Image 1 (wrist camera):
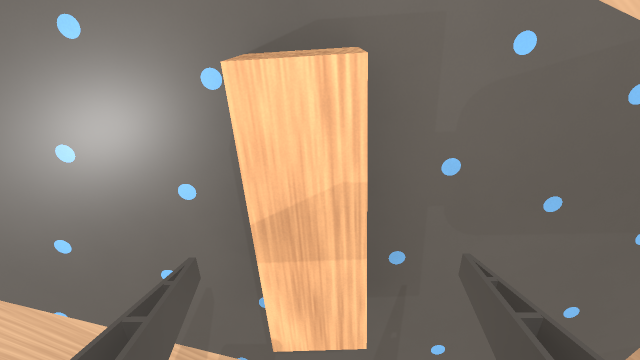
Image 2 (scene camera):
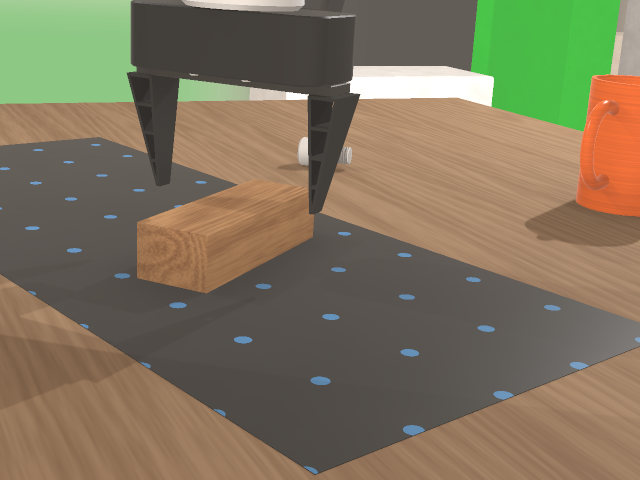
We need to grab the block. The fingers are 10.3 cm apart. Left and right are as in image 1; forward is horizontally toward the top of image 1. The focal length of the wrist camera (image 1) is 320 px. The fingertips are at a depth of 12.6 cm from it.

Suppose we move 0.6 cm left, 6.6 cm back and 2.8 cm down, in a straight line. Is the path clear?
Yes

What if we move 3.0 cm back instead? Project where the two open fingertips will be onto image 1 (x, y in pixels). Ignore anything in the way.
(209, 322) and (447, 320)

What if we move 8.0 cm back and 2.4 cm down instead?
(235, 349) and (417, 348)

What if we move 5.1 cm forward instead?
(172, 145) and (490, 138)

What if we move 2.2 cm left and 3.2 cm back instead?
(160, 324) and (395, 322)

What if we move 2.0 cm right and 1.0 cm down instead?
(253, 251) and (498, 247)

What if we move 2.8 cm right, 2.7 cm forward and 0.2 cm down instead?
(264, 205) and (549, 200)
